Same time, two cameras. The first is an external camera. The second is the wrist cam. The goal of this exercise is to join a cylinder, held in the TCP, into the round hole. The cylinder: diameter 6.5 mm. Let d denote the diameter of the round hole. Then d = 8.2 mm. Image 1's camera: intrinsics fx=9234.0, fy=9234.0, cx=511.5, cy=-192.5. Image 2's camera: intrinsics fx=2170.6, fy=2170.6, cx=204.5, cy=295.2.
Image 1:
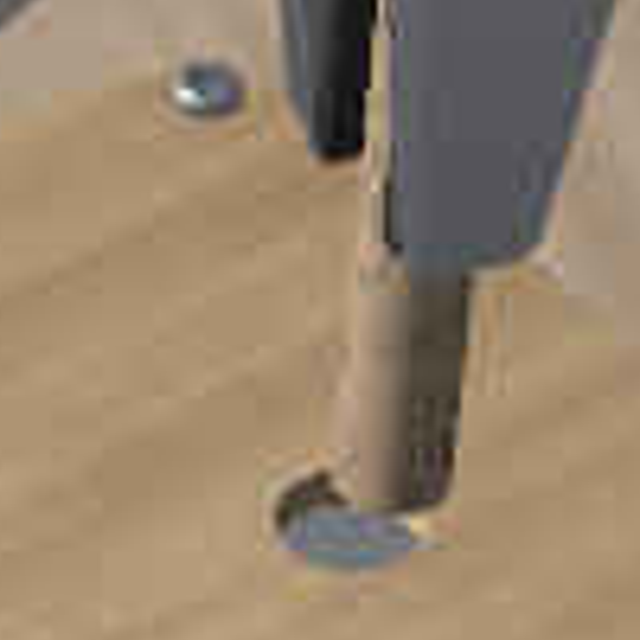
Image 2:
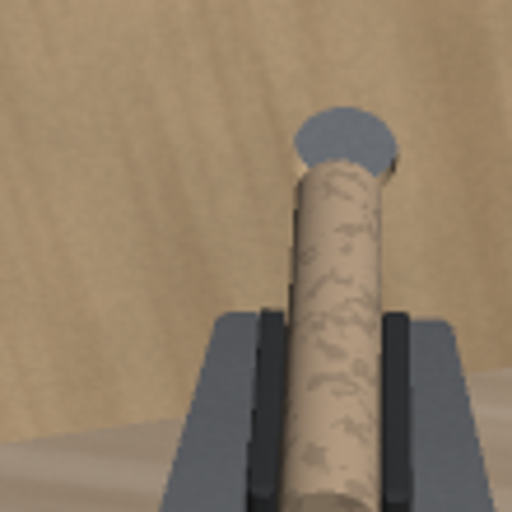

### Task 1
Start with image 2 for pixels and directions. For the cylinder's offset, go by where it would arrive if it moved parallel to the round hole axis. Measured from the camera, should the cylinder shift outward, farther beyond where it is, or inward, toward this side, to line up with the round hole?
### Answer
Inward

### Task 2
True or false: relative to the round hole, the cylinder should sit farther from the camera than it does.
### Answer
False

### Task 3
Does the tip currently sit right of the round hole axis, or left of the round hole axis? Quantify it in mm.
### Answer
0 mm

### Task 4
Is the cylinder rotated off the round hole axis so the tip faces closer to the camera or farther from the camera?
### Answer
closer

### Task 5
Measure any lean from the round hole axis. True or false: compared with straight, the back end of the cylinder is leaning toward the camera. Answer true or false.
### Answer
false
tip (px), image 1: (391, 477)
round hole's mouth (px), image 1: (349, 519)
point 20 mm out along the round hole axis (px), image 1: (362, 243)
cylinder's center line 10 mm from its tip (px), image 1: (406, 333)
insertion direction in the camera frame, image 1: [-0.04, 0.78, 0.63]
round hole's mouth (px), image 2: (344, 154)
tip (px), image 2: (338, 196)
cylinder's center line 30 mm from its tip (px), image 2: (329, 452)
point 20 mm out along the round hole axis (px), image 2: (330, 294)
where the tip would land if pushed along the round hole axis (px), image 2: (339, 180)
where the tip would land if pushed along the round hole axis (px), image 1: (390, 511)

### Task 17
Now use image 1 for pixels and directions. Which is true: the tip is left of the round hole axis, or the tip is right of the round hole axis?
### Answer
right

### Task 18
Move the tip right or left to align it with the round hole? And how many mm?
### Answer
left, 2 mm
